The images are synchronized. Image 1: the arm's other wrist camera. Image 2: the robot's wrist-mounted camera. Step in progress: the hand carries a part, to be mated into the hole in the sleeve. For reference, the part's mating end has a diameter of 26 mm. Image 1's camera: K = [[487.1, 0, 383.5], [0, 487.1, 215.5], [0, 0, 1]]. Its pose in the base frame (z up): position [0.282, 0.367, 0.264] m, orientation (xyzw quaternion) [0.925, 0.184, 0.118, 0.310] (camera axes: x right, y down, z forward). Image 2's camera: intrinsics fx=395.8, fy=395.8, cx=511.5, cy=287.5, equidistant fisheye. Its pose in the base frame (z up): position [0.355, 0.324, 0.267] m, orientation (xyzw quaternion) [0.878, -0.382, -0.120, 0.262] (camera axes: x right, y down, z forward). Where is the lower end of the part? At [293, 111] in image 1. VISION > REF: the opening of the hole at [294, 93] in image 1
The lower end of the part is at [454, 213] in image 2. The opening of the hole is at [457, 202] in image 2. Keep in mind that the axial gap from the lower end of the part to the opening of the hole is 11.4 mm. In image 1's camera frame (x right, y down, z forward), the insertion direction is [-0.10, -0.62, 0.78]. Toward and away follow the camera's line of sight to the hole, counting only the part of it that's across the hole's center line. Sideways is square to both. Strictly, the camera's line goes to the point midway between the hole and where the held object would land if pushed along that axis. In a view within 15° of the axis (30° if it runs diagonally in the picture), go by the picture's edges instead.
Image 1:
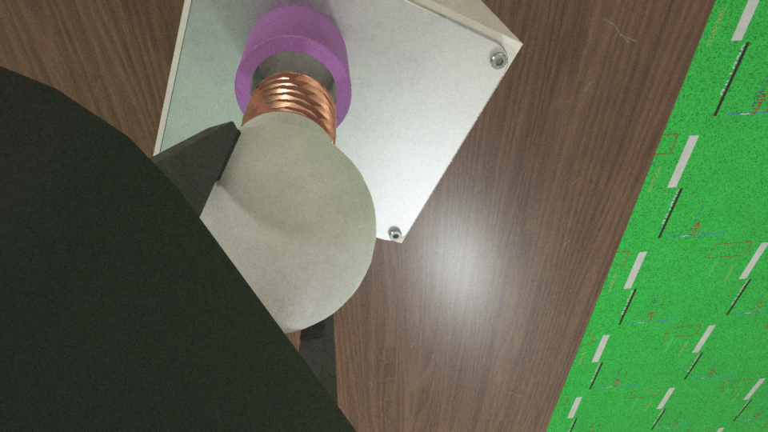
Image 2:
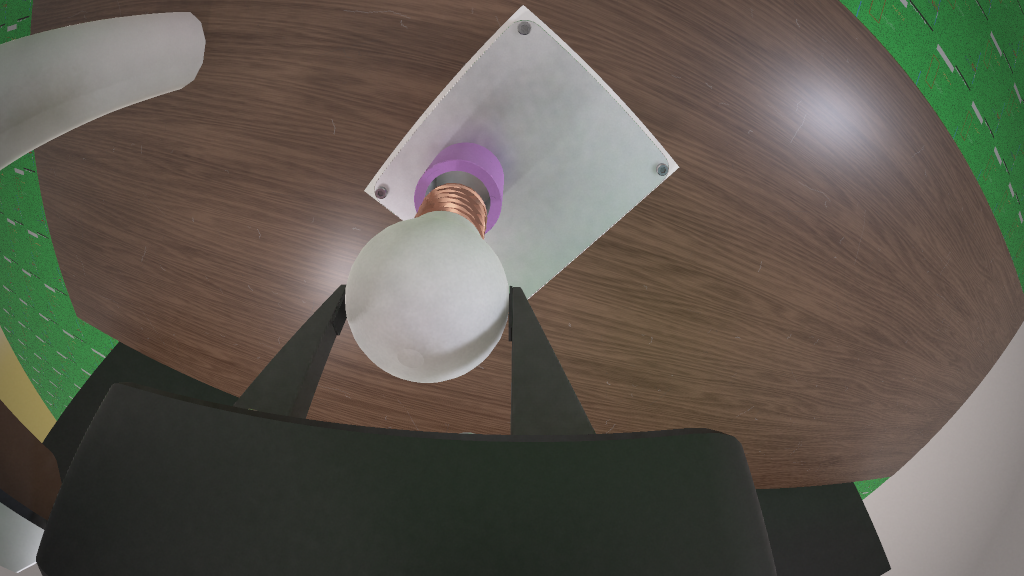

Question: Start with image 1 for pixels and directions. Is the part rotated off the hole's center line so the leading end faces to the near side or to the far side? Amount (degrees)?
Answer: Near side, 1 degree
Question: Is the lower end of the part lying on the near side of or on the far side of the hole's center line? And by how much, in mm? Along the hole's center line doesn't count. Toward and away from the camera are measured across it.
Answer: 0 mm
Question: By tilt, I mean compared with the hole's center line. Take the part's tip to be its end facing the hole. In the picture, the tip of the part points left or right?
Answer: right
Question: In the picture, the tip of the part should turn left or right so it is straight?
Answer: left
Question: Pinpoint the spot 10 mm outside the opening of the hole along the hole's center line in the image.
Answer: [292, 107]
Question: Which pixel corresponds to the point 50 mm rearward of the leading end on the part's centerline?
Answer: [275, 216]
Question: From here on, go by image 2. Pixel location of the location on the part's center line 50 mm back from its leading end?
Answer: [429, 291]
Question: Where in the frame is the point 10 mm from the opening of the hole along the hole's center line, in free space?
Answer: [453, 211]
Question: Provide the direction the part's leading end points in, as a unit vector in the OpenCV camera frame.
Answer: [0.01, -0.58, 0.81]
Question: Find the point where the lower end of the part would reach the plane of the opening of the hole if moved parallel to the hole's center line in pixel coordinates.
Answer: [458, 202]
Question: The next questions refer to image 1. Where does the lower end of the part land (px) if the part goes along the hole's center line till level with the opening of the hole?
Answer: [294, 94]
